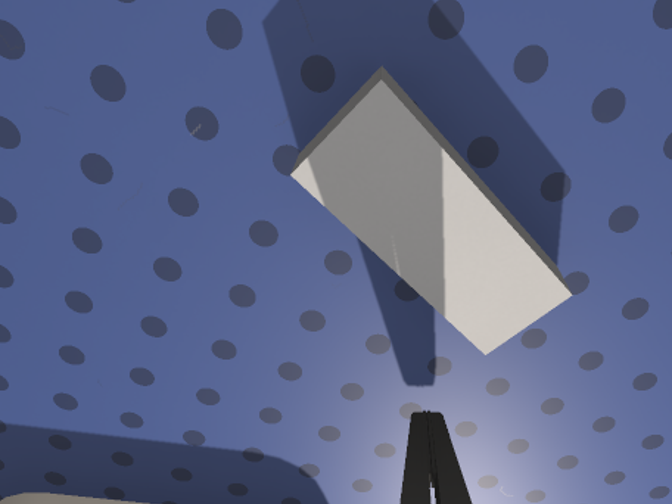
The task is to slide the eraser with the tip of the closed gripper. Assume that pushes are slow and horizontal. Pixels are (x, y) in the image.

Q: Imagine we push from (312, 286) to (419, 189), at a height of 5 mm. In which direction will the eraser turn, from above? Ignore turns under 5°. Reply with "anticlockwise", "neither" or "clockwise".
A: clockwise
